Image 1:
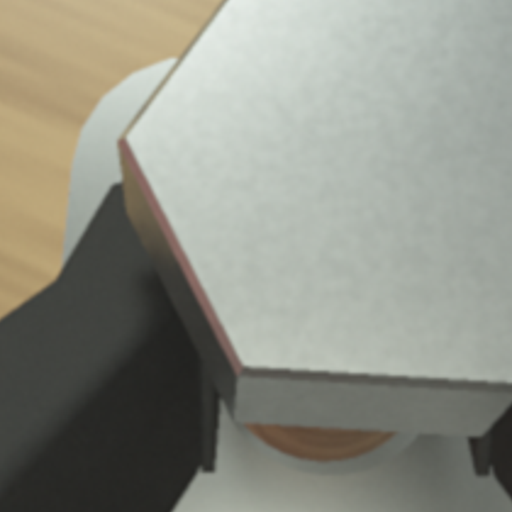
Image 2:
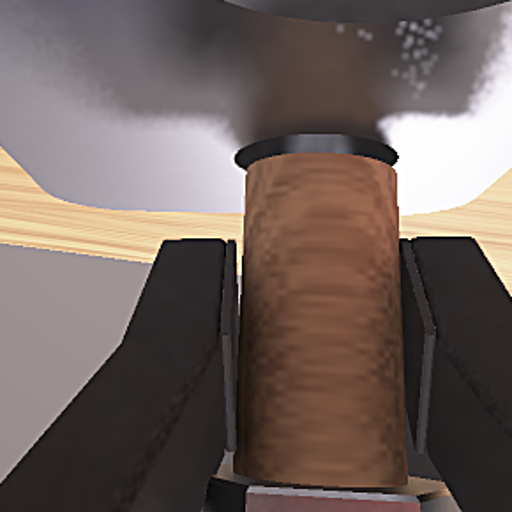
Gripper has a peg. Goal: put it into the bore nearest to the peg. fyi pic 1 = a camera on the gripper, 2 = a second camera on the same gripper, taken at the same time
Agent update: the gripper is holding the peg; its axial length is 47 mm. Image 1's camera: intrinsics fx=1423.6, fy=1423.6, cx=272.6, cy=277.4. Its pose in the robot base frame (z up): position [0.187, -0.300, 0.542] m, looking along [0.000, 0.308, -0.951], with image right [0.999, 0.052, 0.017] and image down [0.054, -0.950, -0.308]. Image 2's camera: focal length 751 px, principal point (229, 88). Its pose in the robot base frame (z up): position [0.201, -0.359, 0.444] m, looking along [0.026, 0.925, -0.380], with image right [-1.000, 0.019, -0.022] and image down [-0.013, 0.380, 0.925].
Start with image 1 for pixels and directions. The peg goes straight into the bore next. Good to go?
Yes. It's lined up and straight, so push it straight in.
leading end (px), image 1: (323, 358)
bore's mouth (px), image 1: (329, 362)
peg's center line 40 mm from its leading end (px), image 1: (374, 196)
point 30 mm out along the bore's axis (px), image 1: (352, 256)
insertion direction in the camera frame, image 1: [-0.02, 0.31, 0.95]
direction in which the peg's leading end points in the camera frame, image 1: [-0.05, 0.31, 0.95]
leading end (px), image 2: (320, 174)
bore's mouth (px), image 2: (315, 160)
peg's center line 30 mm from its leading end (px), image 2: (319, 438)
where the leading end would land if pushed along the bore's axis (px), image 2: (320, 160)
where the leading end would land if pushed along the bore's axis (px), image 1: (322, 363)

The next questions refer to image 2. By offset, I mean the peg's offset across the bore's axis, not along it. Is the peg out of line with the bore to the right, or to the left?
right

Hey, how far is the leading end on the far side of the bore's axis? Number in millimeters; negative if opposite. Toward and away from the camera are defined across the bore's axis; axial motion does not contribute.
0.0
